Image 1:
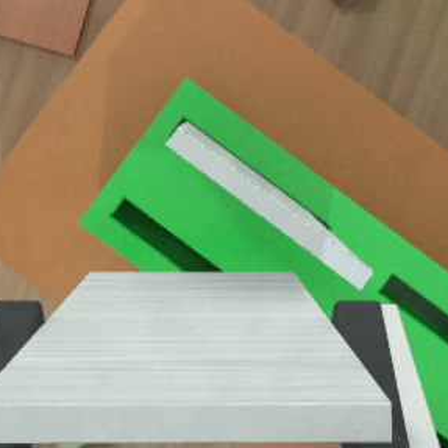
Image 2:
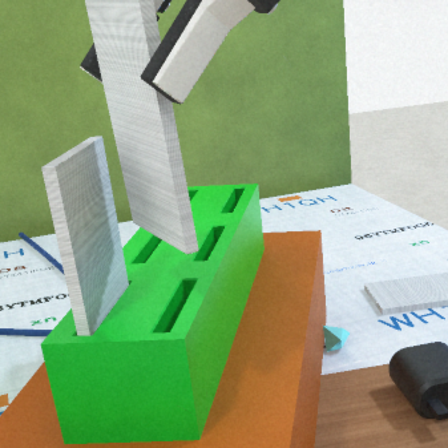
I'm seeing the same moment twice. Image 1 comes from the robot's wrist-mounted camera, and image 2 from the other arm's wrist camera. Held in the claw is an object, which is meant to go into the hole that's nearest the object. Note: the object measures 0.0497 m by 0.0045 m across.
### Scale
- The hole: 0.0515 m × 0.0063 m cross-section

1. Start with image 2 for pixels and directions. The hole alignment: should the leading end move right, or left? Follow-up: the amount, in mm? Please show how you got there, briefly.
Leading end at (164, 236), hole at (176, 303)
Gap along the axis ≈ 26.9 mm
Pushed straight in, it lands at (174, 303)
Its miss has a component of 1.7 px left
Scale that way ≈ 2.67 px/mm
Offset = 1.7 / 2.67 = 0.6 mm
Final answer: Right, 0.6 mm

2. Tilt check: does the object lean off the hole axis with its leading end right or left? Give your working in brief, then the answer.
Leading end at (164, 236)
50 mm back along its center line: (136, 97)
If it were straight, that would be at (142, 96)
The difference has a component of 6.5 px left
At about 3.01 px/mm, that's 6.5 / 3.01 = 2.2 mm
Its rear end leans asin(2.2 / 50) = 3° that way, so its leading end points right
Final answer: Right

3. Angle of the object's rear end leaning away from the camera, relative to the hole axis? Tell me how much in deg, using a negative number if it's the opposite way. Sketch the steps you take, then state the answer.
If it were straight, the object would be seen about 73° from end-on
It's seen about 72° from end-on
Its rear end leans 73 - 72 = 1° towards the camera, so its leading end points away from the camera
Final answer: -1

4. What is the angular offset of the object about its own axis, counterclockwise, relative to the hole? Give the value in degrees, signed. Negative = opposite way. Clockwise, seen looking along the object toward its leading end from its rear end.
36

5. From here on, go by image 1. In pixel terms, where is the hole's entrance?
(191, 262)

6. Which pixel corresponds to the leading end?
(191, 281)

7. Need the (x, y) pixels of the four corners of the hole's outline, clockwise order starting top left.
(124, 198), (272, 309), (259, 327), (110, 216)

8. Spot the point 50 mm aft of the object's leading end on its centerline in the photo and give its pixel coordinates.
(188, 328)

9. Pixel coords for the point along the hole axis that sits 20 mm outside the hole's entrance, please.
(190, 277)

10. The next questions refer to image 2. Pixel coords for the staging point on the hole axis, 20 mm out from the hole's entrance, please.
(168, 253)

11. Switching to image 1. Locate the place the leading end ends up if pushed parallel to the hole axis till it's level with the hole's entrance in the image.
(193, 260)

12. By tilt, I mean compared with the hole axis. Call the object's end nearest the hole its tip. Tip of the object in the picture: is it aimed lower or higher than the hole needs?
lower

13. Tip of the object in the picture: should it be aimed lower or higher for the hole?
higher
